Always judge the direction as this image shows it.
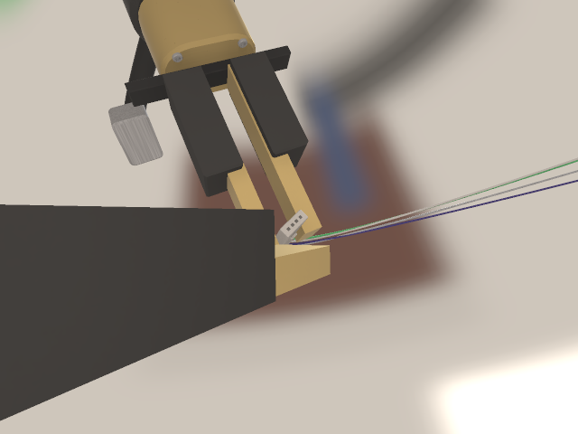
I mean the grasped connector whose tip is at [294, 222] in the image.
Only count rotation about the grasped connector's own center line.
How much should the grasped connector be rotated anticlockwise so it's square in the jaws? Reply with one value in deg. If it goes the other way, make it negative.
-22
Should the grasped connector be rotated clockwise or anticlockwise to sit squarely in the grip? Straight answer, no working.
clockwise
